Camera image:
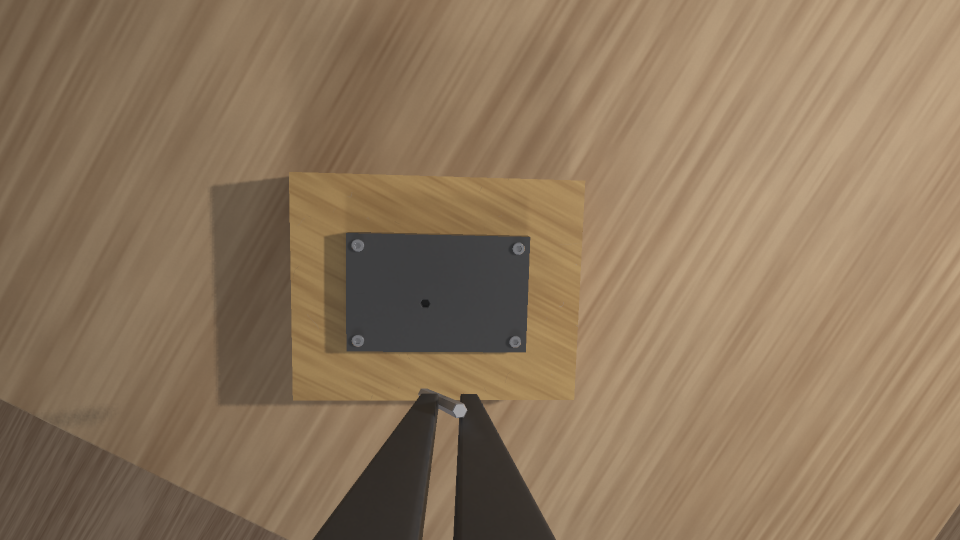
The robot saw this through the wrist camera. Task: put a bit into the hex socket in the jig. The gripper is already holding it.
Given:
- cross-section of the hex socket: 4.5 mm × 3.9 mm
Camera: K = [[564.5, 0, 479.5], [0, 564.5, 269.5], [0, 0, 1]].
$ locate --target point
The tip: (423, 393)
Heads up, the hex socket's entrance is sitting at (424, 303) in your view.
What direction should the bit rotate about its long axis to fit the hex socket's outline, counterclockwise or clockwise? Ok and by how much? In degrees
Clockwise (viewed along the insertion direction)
clockwise, 1°
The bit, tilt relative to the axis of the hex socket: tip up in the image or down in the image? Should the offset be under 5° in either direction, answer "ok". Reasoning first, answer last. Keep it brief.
Tip at (423, 393)
50 mm back along its center line: (456, 409)
If it were straight, that would be at (419, 460)
The difference has a component of 45.9 px up in the image
At about 3.62 px/mm, that's 45.9 / 3.62 = 12.7 mm
Its back end leans asin(12.7 / 50) = 15° that way, so its tip points down in the image
Answer: down
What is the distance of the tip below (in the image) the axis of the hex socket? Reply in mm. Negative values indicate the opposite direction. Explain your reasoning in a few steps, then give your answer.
Tip at (423, 393), hex socket at (424, 303)
Gap along the axis ≈ 69.5 mm
Pushed straight in, it lands at (426, 341)
Its miss has a component of 38.4 px down in the image
Scale that way ≈ 2.09 px/mm
Offset = 38.4 / 2.09 = 18.4 mm
Answer: 18.4
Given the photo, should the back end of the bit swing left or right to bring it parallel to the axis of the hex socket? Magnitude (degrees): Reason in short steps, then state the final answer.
Tip at (423, 393)
50 mm back along its center line: (456, 409)
If it were straight, that would be at (419, 460)
The difference has a component of 37.5 px right
At about 3.81 px/mm, that's 37.5 / 3.81 = 9.8 mm
Its back end leans asin(9.8 / 50) = 11° that way, so its tip points left
Answer: left, 11°
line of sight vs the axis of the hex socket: 11°
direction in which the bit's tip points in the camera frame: [-0.27, 0.13, 0.95]
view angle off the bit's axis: 11°
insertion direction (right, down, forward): [-0.08, -0.13, 0.99]
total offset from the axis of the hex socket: 18.4 mm
